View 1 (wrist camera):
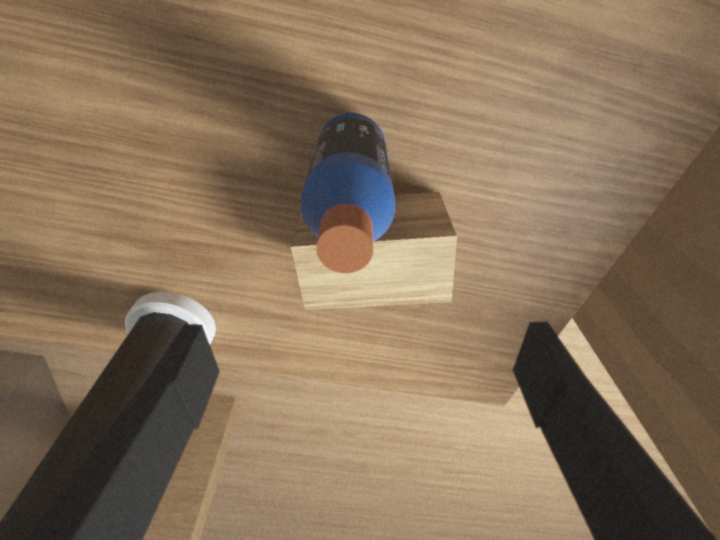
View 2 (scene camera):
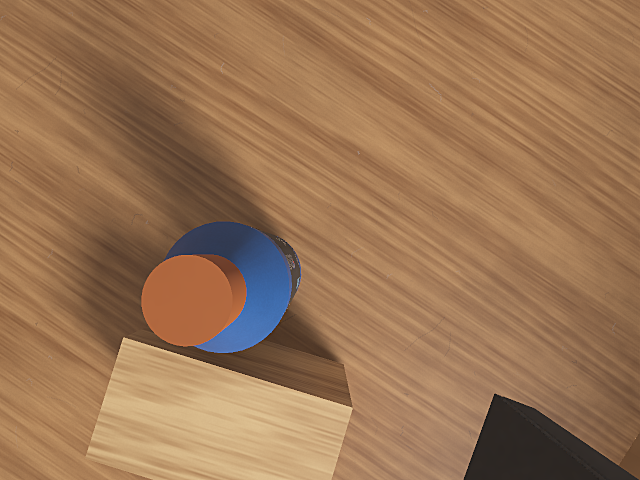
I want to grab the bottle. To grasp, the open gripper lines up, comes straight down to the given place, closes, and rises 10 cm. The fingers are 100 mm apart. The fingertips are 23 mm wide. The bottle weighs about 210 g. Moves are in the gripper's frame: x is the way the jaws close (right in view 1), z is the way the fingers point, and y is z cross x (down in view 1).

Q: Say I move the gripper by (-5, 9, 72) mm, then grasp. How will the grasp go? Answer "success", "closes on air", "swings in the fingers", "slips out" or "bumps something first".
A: success

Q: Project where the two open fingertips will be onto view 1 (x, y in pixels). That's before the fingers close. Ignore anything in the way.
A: (253, 249) and (455, 247)
